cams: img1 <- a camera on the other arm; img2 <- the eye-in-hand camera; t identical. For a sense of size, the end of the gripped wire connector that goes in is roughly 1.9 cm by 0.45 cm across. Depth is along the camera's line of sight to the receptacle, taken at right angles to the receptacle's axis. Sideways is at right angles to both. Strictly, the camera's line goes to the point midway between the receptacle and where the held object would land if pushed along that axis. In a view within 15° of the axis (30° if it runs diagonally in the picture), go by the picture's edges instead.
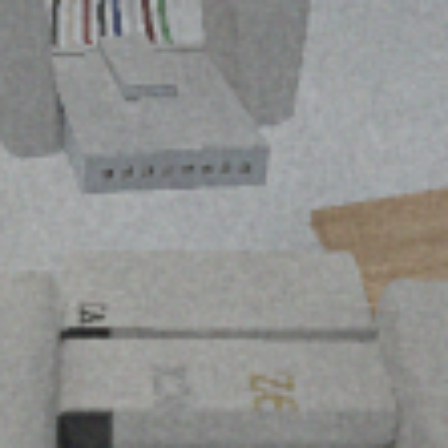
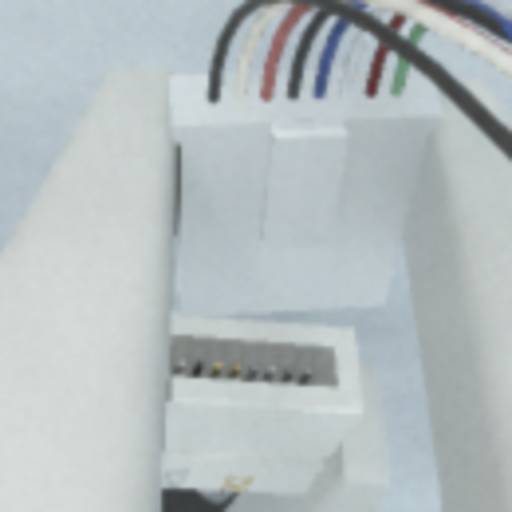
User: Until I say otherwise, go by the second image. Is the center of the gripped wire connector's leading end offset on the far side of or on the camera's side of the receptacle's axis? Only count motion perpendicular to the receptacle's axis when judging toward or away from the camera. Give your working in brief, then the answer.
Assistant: The second image: leading end at [280, 292], receptacle at [249, 360]
The first image: leading end at [177, 171], receptacle at [206, 300]
Let g be the gap along the axis, d the offset away from the second image's camera, and s the offset to the right in the second image
s ≈ -0.2 mm
In the second image it looks 7.0 mm out along the axis: 0.54 g + 0.84 d = 7.0
In the first image it looks 13.0 mm out along the axis: 0.56 g - 0.8 d + 0.24 s = 13.0
Solving: g = 18.4 mm, d = -3.5 mm
Final answer: Camera's side

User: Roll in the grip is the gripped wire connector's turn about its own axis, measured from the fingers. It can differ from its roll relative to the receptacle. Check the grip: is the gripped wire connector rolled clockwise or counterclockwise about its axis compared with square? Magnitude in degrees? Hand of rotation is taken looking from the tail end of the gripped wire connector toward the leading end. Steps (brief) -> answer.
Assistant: Across its leading end, its midline runs from [178, 297] to [380, 287]
Square in the fingers, that would run from [178, 289] to [381, 295]
So it's rolled about 5° counterclockwise
Final answer: Counterclockwise, 5°

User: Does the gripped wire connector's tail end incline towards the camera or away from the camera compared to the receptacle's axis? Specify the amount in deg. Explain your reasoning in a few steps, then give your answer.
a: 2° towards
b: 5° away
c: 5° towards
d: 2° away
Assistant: Leading end at [280, 292]
20 mm back along its center line: [297, 158]
If it were straight, that would be at [343, 161]
The difference has a component of 14.6 px towards the camera
At about 9.22 px/mm, that's 14.6 / 9.22 = 1.6 mm
Its tail end leans asin(1.6 / 20) = 5° that way, so its leading end points away from the camera
Final answer: c

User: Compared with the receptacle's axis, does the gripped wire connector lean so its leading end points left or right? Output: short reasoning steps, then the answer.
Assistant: Leading end at [280, 292]
20 mm back along its center line: [297, 158]
If it were straight, that would be at [343, 161]
The difference has a component of 42.4 px left
At about 12.43 px/mm, that's 42.4 / 12.43 = 3.4 mm
Its tail end leans asin(3.4 / 20) = 10° that way, so its leading end points right
Final answer: Right

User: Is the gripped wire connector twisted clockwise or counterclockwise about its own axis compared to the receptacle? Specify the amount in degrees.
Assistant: Counterclockwise, 2°

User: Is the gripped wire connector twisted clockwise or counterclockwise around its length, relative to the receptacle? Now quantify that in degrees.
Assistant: Counterclockwise, 2°
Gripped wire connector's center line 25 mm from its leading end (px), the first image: [124, 72]
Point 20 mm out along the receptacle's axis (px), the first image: [192, 190]
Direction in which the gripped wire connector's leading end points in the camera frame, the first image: [0.18, 0.60, -0.78]
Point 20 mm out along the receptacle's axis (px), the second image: [299, 257]
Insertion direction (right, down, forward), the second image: [-0.19, 0.59, 0.79]
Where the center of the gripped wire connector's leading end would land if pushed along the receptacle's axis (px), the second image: [235, 385]
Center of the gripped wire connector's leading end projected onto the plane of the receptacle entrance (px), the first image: [189, 270]

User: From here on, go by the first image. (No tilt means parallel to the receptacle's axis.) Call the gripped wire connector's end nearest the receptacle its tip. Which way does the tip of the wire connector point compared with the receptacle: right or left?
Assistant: Right

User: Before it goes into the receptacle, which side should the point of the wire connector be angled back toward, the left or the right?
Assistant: It should be angled back toward the left.

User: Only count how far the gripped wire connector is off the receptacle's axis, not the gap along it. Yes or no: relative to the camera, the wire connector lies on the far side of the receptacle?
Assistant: No

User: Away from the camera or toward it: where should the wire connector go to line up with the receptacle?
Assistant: Away from it
